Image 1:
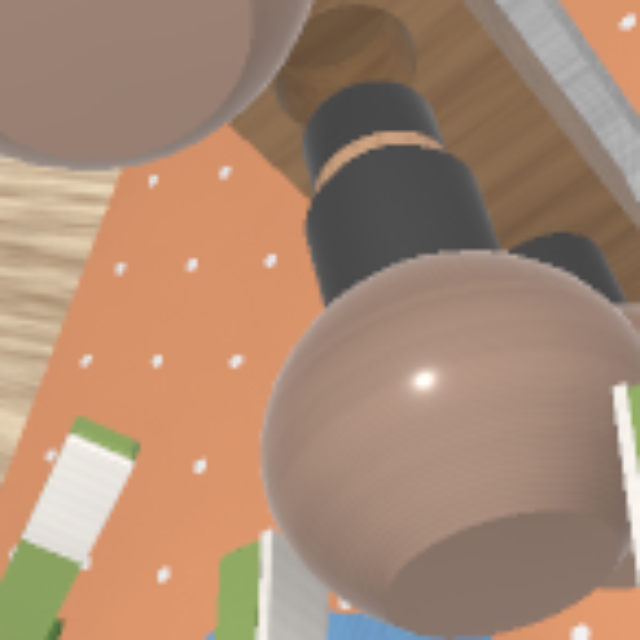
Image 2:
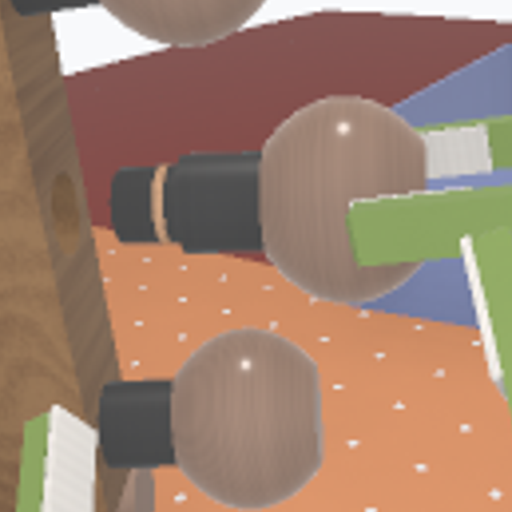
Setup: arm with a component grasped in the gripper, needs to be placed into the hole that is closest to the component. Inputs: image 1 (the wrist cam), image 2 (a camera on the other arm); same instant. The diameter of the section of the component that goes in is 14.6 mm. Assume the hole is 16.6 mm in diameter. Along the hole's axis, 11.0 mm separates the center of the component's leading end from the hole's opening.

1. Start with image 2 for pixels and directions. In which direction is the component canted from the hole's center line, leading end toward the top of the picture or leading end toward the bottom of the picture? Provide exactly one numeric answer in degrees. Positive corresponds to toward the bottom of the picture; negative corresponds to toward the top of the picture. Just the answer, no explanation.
-3.3
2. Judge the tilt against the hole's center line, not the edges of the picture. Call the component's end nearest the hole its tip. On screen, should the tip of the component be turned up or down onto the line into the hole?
down
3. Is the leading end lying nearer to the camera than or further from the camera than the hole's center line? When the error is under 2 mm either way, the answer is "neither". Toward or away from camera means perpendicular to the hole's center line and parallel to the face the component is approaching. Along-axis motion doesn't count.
neither
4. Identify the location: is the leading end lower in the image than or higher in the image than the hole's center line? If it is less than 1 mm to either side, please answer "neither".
neither
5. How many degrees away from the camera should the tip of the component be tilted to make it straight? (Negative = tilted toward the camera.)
-2.6°
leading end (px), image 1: (367, 132)
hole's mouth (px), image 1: (345, 71)
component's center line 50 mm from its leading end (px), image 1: (485, 519)
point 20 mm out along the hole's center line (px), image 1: (389, 189)
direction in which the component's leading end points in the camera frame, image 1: [-0.21, -0.84, 0.51]
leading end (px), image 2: (121, 206)
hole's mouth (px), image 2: (66, 213)
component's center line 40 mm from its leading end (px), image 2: (335, 200)
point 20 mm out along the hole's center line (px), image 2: (168, 203)
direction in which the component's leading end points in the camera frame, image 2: [-0.97, -0.01, 0.23]
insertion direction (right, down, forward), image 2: [-0.98, 0.05, 0.20]
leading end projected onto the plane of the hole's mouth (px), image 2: (65, 211)
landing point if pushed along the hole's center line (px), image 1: (344, 70)
